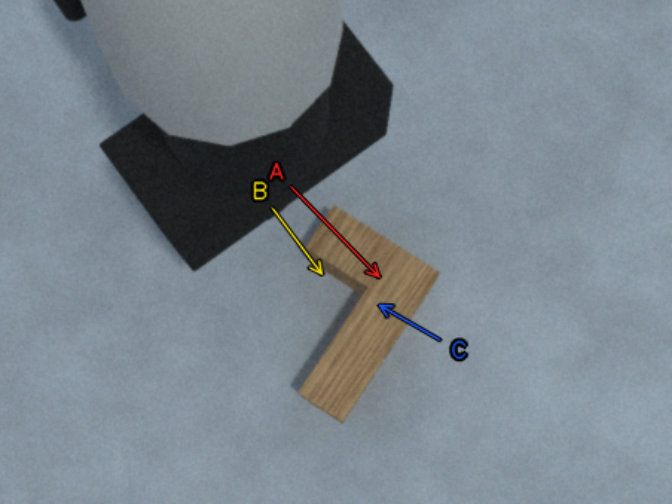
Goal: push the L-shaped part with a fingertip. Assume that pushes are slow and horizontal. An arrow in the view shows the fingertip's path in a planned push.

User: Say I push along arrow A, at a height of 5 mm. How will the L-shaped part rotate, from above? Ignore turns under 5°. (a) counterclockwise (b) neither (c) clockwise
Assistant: c
